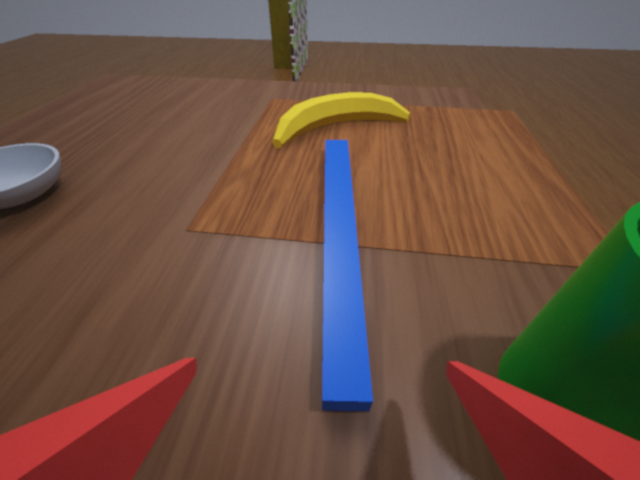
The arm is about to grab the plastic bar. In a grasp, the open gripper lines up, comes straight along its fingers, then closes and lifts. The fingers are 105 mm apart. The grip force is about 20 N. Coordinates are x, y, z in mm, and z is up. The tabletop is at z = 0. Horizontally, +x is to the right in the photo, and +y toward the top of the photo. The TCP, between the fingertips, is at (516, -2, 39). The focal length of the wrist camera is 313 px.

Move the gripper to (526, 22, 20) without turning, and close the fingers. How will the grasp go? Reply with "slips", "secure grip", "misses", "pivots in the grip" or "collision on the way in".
misses
